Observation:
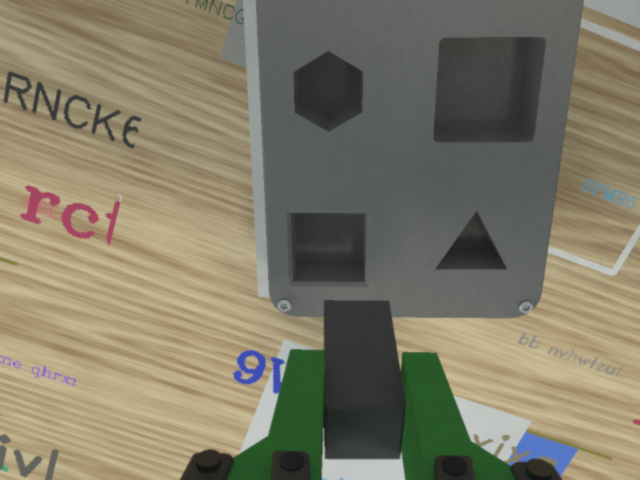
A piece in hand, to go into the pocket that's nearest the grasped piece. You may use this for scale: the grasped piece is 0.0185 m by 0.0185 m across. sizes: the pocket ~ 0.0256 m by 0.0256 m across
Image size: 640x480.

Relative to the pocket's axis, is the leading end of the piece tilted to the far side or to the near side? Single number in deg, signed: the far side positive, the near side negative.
-10

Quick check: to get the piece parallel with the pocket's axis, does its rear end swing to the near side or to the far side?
near side

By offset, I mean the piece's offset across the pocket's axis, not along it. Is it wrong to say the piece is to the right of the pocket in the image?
No

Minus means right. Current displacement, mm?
-8.2 mm

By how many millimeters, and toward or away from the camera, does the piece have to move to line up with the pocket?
8.3 mm toward the camera.

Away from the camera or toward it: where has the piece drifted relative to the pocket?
Away from it

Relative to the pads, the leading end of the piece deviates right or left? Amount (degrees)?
left, 2°

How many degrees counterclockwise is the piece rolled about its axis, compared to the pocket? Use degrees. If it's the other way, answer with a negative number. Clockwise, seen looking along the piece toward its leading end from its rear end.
-1

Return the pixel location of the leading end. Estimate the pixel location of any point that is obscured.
(355, 324)

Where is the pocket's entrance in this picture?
(328, 249)

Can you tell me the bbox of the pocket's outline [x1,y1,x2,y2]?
[290, 214, 366, 283]

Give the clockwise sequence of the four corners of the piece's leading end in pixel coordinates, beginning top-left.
(326, 300), (386, 300), (382, 346), (325, 346)

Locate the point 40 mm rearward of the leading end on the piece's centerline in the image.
(363, 432)

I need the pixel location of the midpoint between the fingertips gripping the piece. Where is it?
(361, 388)

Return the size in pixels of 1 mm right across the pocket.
2.9

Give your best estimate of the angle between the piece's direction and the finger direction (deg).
10°

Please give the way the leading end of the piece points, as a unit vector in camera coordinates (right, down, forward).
[0.00, -0.53, 0.85]

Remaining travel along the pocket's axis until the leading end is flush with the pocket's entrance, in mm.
37.0 mm

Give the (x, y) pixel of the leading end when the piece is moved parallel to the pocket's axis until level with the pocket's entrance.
(352, 271)

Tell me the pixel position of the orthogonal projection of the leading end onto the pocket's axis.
(326, 299)
